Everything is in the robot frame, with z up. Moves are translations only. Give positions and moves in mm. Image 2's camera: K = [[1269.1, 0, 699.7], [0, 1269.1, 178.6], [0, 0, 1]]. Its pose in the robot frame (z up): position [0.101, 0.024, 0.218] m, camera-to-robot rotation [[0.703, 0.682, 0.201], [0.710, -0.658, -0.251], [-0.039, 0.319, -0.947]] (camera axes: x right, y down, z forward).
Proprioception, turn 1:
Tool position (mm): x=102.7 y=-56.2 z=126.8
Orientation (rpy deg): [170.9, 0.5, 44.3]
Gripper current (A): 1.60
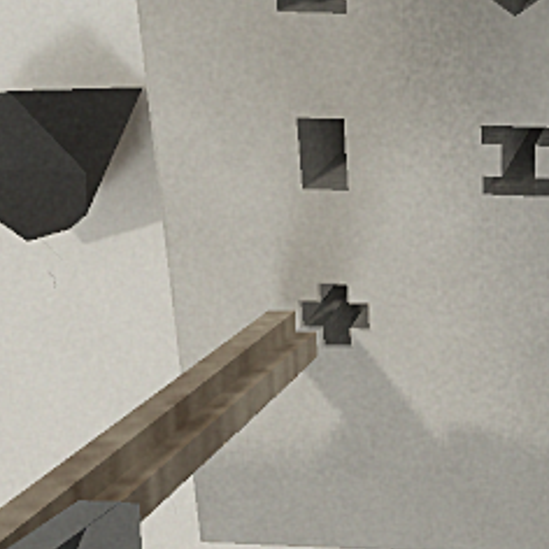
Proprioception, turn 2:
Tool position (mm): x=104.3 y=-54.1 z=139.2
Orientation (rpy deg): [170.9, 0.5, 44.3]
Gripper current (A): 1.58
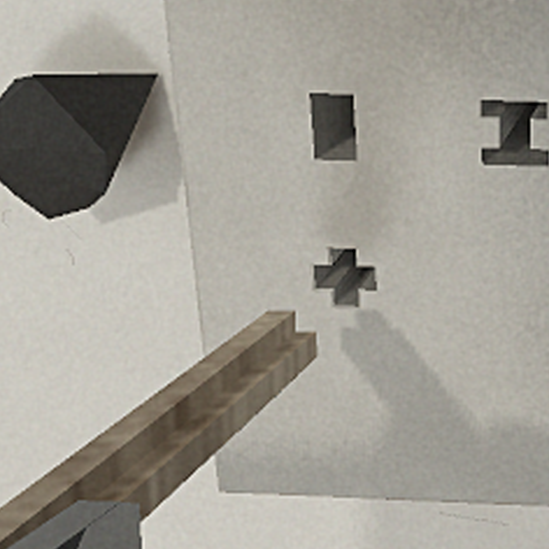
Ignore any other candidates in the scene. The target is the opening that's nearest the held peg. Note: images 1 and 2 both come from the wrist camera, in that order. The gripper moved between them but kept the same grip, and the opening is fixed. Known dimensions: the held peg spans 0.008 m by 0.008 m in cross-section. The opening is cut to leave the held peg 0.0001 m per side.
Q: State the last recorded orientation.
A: [170.9, 0.5, 44.3]
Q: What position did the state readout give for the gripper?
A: x=104.3 y=-54.1 z=139.2
